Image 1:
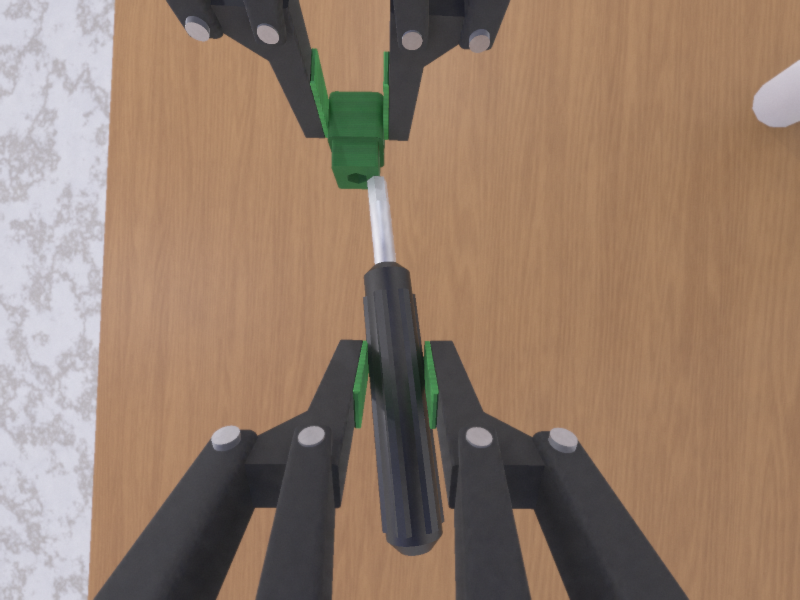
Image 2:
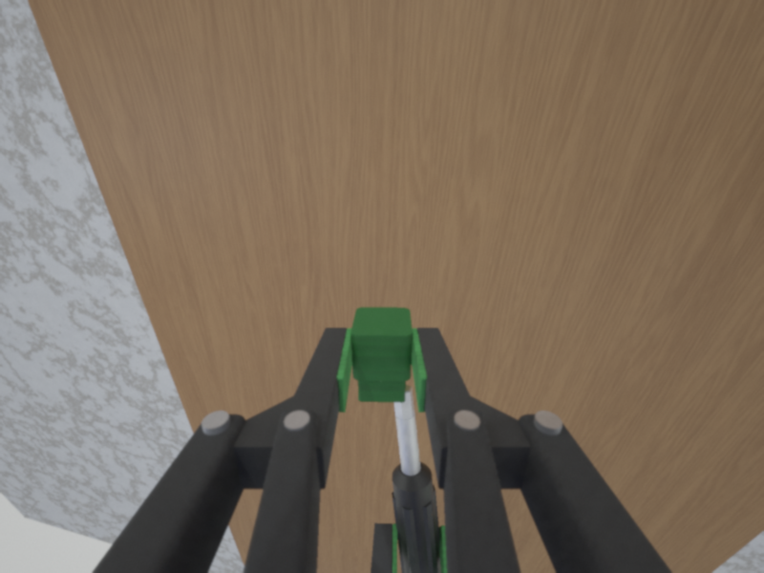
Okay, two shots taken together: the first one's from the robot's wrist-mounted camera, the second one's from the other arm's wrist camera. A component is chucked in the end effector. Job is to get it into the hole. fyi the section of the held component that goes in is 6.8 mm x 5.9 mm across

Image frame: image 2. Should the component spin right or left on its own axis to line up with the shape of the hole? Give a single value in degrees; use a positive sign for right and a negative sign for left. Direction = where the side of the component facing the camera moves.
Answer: +14

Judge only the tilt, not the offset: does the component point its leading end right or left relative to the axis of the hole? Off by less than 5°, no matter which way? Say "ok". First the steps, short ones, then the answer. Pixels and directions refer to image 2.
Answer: Leading end at (402, 388)
50 mm back along its center line: (415, 509)
If it were straight, that would be at (399, 491)
The difference has a component of 15.3 px right
At about 2.61 px/mm, that's 15.3 / 2.61 = 5.9 mm
Its rear end leans asin(5.9 / 50) = 7° that way, so its leading end points left
=> Left

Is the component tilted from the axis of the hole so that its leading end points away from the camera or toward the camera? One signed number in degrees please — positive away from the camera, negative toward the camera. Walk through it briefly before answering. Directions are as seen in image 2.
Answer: Leading end at (402, 388)
50 mm back along its center line: (415, 509)
If it were straight, that would be at (399, 491)
The difference has a component of 19.2 px toward the camera
At about 2.52 px/mm, that's 19.2 / 2.52 = 7.6 mm
Its rear end leans asin(7.6 / 50) = 9° that way, so its leading end points away from the camera
=> +9

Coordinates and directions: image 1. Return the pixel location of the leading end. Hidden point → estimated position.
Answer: (376, 180)

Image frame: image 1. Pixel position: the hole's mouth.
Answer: (357, 178)

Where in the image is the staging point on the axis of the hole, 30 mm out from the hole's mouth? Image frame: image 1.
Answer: (354, 263)

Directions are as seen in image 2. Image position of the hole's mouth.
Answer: (382, 386)

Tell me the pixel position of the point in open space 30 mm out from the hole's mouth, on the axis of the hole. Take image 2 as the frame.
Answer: (382, 451)

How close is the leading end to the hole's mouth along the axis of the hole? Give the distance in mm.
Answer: 0.7 mm

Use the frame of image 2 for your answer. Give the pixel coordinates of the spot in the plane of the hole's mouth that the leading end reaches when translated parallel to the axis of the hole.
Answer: (402, 386)

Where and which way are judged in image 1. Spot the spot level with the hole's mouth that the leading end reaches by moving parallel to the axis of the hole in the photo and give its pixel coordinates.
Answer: (376, 178)
